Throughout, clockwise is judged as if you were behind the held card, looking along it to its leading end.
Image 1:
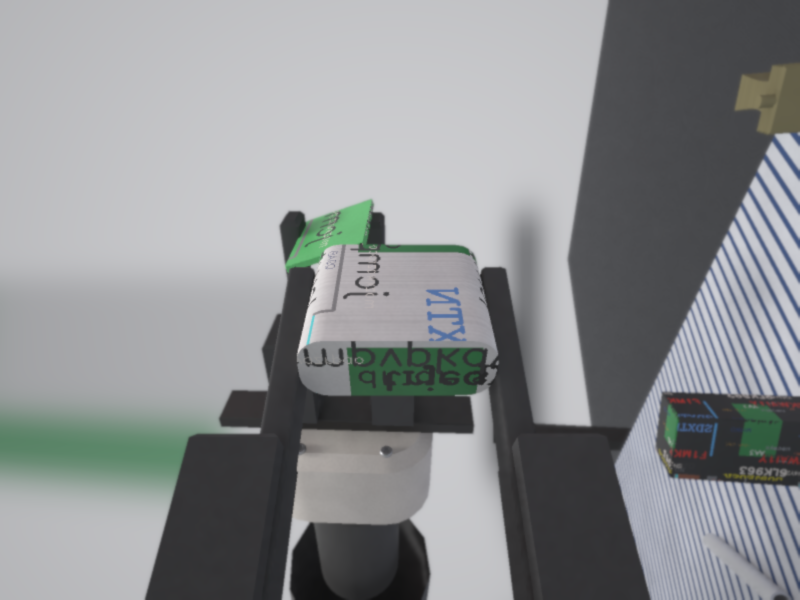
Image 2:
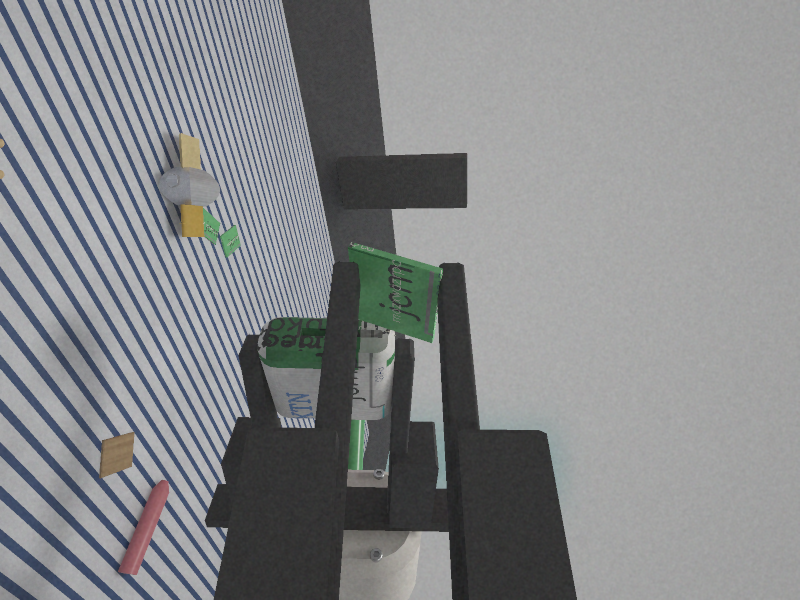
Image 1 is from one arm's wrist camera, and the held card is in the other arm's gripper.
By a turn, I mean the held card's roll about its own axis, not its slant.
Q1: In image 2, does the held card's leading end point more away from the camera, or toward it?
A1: away
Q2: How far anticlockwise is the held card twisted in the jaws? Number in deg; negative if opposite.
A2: -20.4
